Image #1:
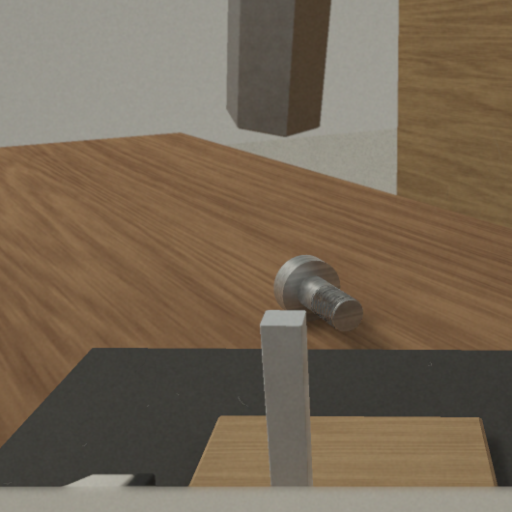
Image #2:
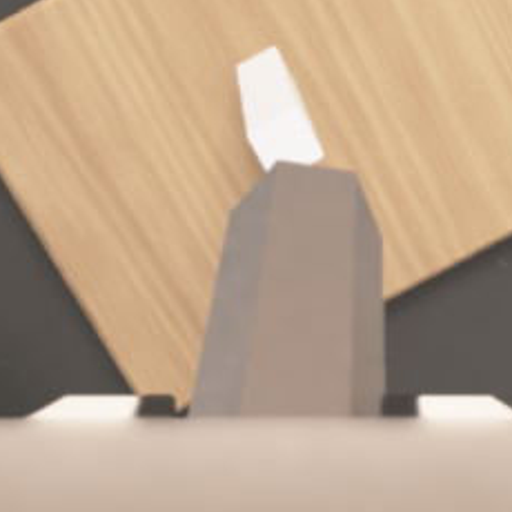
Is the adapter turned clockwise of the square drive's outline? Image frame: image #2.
Yes.
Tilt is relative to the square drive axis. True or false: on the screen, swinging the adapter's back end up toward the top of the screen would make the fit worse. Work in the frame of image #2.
False
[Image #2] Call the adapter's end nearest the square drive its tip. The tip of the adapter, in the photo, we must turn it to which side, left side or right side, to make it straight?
left
